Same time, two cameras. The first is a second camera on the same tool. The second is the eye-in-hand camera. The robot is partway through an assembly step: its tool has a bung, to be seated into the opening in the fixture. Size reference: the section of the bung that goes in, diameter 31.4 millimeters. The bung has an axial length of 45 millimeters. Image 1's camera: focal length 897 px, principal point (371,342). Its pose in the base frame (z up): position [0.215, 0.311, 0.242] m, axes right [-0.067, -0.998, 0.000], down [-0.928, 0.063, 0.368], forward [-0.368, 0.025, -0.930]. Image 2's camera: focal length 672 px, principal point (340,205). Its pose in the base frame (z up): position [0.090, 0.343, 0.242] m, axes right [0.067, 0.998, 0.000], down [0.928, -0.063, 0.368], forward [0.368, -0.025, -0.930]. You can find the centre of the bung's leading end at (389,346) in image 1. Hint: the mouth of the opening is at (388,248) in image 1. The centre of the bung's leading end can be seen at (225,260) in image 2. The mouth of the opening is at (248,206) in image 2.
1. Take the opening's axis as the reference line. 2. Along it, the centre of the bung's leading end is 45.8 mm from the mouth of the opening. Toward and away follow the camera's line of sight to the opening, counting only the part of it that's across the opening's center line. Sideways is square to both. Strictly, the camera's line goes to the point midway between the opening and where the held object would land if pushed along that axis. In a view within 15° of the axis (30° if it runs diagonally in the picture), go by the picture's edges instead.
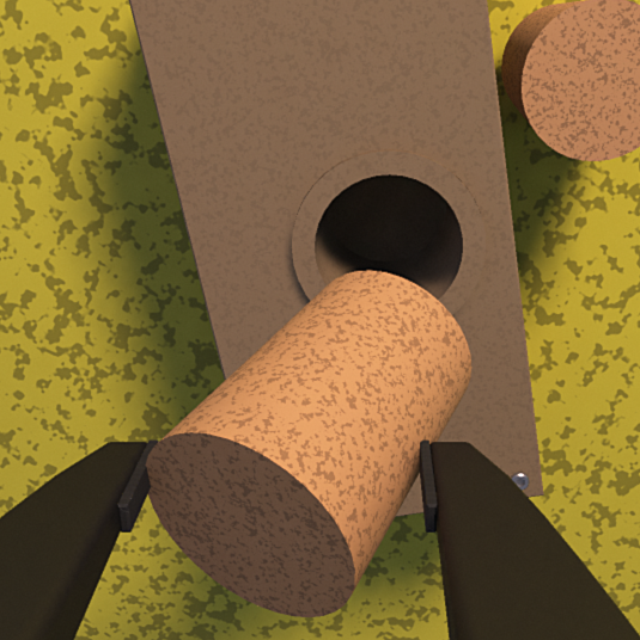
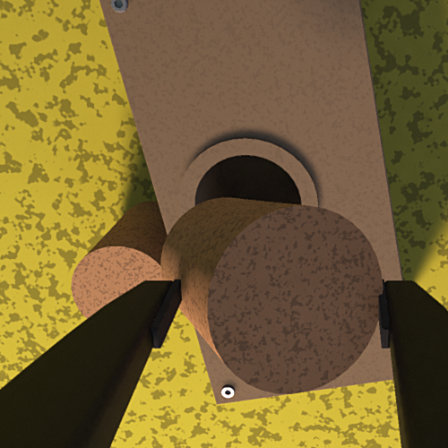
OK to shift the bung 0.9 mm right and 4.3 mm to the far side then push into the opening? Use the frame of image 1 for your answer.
No. That move goes the wrong way. Swing the bung's back end 28° right and 15° to the near side, pivoting on its leading end. Move the bung 0.9 mm right and 4.3 mm to the near side. Then slide it straight in.
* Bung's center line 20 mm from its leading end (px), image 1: (333,418)
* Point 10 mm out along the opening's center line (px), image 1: (389,261)
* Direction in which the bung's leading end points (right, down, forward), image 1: [0.45, -0.55, 0.70]
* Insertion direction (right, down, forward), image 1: [0.00, -0.37, 0.93]
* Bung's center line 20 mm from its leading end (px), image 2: (253,275)
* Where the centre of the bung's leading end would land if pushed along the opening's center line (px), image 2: (249,192)
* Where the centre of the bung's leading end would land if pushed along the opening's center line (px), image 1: (385,268)
